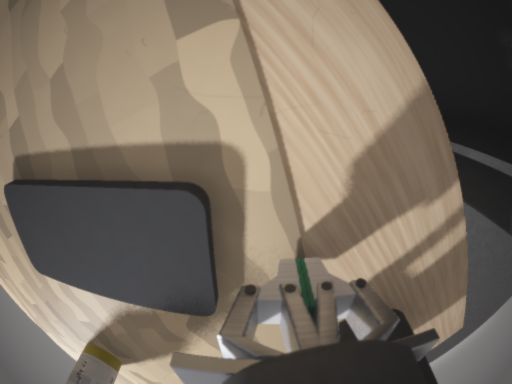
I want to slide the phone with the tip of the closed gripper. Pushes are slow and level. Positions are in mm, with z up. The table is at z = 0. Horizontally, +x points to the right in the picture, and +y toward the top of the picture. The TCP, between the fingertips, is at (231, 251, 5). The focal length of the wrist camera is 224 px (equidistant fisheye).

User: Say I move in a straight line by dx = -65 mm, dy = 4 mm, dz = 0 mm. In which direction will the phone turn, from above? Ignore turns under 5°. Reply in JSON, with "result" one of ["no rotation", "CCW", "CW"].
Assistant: {"result": "no rotation"}

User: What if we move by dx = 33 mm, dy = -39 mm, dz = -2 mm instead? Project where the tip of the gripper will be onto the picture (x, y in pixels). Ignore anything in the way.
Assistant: (341, 310)

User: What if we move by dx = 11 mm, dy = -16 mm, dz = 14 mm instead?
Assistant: (320, 312)

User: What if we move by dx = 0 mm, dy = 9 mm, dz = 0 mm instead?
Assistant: (300, 256)
